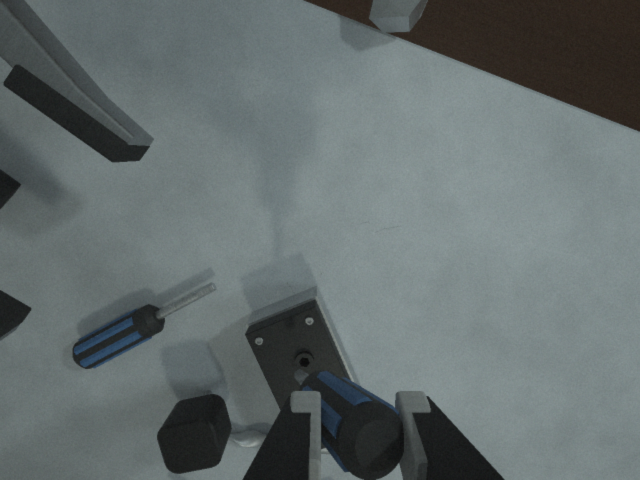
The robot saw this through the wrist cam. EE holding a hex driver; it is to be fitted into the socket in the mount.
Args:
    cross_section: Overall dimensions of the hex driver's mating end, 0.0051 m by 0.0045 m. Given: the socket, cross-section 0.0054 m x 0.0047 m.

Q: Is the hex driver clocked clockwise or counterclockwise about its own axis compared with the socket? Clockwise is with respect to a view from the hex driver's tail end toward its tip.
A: Clockwise
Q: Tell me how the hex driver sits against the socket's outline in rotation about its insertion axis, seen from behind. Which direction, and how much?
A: Clockwise, 23 degrees
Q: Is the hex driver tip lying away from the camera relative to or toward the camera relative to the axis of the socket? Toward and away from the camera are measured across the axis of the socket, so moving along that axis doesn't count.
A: Toward
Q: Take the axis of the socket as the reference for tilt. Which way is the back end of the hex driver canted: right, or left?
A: It's canted right.
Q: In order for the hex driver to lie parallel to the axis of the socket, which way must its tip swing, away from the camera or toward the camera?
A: Toward
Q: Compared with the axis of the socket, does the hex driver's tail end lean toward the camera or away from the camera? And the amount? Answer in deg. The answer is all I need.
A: Toward, 19 degrees
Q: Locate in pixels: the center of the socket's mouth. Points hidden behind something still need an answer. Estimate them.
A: (304, 362)
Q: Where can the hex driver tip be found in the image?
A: (299, 374)
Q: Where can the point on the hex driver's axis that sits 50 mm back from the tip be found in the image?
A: (331, 403)
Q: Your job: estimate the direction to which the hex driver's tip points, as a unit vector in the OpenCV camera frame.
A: [-0.26, 0.15, 0.96]
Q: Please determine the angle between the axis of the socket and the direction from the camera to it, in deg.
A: 26 degrees
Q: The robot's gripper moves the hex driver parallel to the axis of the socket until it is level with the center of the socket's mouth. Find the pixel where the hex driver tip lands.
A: (301, 355)
